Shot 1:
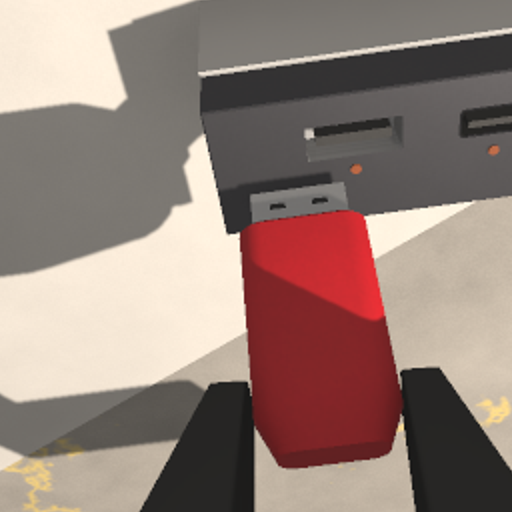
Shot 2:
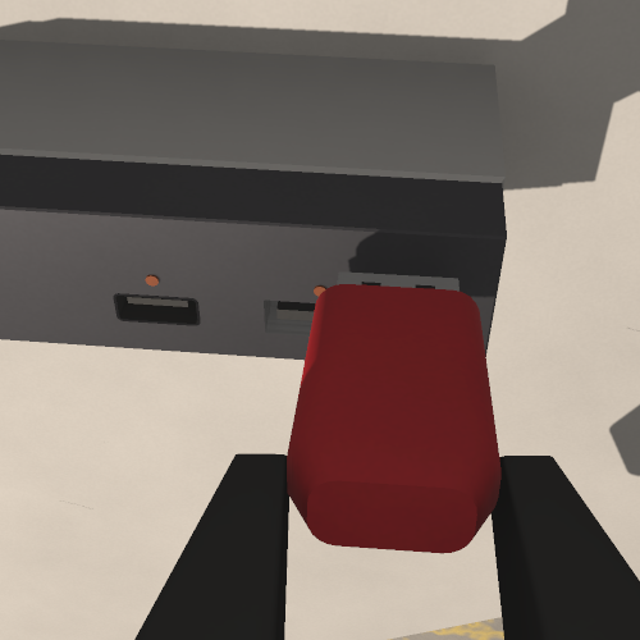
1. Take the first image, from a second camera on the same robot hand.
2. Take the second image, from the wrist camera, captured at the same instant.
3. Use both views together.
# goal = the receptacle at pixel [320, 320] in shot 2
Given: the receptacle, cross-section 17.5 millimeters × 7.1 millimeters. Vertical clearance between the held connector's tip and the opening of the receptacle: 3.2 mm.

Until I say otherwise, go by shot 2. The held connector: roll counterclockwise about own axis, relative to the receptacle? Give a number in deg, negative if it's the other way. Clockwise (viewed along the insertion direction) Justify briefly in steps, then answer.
Across its leading end, its midline runs from (338, 291) to (456, 298)
Matched to the receptacle, that would run from (338, 291) to (456, 298)
So it's rolled about 0°
So: 0
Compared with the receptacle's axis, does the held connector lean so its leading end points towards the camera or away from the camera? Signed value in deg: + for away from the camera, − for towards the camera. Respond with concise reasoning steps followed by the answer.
If it were straight, the held connector would be seen about 42° from end-on
It's seen about 28° from end-on
Its rear end leans 42 - 28 = 14° towards the camera, so its leading end points away from the camera
So: 14
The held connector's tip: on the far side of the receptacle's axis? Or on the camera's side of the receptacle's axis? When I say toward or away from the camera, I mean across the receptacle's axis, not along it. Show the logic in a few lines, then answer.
Shot 2: leading end at (397, 295), receptacle at (320, 320)
Shot 1: leading end at (297, 198), receptacle at (354, 139)
Let g be the gap along the axis, d the offset away from shot 2's camera, and s the offset to the right in shot 2
s ≈ 11.2 mm
In shot 2 it looks -5.1 mm out along the axis: 0.69 g + 0.72 d - 0.04 s = -5.1
In shot 1 it looks 7.5 mm out along the axis: 0.55 g - 0.81 d - 0.19 s = 7.5
Solving: g = 3.3 mm, d = -9.6 mm
So: Camera's side
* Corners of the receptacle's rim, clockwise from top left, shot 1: (304, 129), (403, 115), (402, 149), (308, 162)
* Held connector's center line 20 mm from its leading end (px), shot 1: (311, 290)
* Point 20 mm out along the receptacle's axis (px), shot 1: (373, 207)
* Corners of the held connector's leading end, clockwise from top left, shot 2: (338, 270), (458, 277), (454, 318), (337, 312)
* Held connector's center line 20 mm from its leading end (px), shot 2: (395, 367)
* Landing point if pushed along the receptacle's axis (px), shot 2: (397, 280)
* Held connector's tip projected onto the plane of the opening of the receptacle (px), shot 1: (296, 188)
